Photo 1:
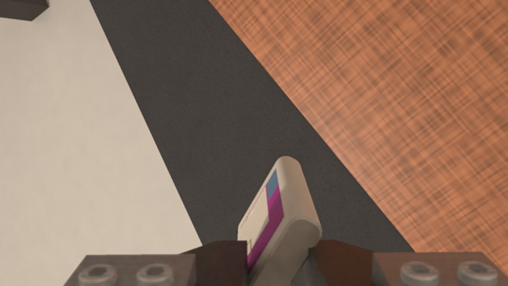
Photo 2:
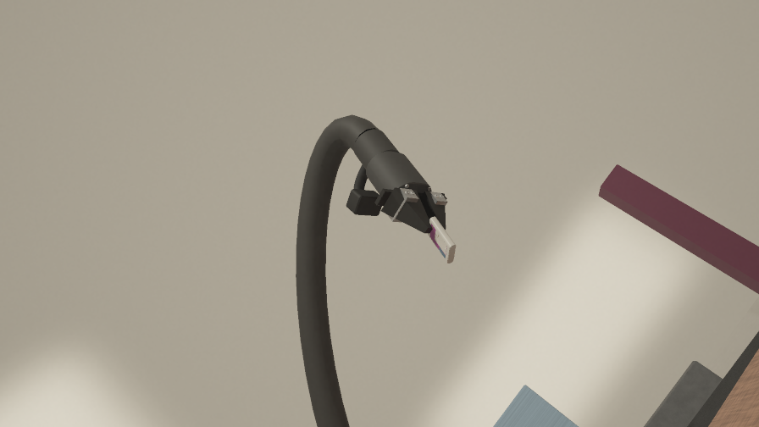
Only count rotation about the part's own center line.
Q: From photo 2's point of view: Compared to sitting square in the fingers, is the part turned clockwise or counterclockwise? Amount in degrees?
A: counterclockwise, 30 degrees
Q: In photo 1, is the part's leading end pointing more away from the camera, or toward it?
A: away
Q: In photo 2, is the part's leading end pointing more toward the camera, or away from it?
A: toward
